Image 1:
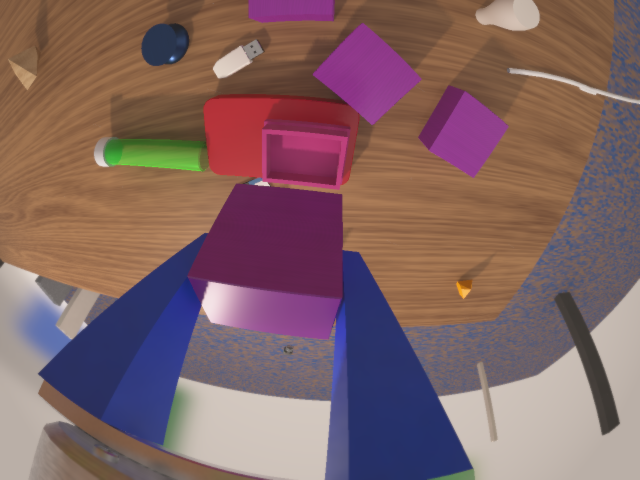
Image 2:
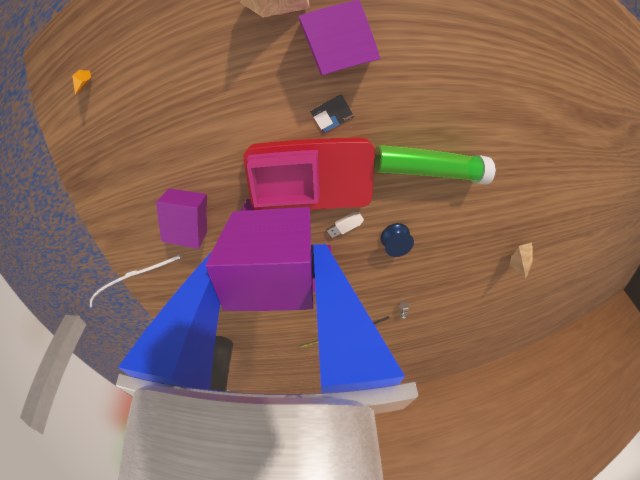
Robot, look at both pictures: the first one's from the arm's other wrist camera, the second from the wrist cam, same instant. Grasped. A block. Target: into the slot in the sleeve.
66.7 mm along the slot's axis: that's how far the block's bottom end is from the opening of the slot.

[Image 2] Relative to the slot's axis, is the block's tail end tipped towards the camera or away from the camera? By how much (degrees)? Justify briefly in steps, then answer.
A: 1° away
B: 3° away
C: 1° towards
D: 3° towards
Leading end at [273, 230]
50 mm back along its center line: [261, 287]
If it were straight, that would be at [263, 291]
The difference has a component of 3.9 px towards the camera
At about 1.41 px/mm, that's 3.9 / 1.41 = 2.8 mm
Its tail end leans asin(2.8 / 50) = 3° that way, so its leading end points away from the camera
Answer: D

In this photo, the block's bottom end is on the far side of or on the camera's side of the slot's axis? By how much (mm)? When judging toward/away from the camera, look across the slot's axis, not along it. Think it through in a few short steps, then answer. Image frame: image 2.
Image 2: leading end at [273, 230], slot at [283, 184]
Image 1: leading end at [287, 214], slot at [302, 159]
Let g be the gap along the axis, d the offset away from image 2's camera, and s the offset to the right in image 2
s ≈ -1.3 mm
In image 2 it looks 29.1 mm out along the axis: 0.42 g + 0.91 d + 0.01 s = 29.1
In image 1 it looks 26.0 mm out along the axis: 0.41 g - 0.91 d - 0.04 s = 26.0
Solving: g = 66.3 mm, d = 1.4 mm
Answer: Far side, 1.4 mm

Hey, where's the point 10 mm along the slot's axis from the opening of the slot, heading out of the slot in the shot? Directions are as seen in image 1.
[300, 165]

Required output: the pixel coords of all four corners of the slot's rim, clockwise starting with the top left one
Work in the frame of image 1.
[266, 133], [342, 141], [335, 185], [266, 178]

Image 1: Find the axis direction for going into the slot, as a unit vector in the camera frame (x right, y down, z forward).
[0.07, -0.65, 0.75]

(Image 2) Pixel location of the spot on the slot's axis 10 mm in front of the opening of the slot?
[282, 189]

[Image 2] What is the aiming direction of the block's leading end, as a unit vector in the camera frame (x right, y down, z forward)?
[-0.04, -0.55, 0.83]

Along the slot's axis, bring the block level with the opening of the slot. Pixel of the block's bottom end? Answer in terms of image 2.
[281, 185]

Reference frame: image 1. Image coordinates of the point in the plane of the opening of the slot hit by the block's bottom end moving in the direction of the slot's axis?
[304, 158]

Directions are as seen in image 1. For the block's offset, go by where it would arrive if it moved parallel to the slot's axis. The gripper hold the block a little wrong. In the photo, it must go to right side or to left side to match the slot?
Left side

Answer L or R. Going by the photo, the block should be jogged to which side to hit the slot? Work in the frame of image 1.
L
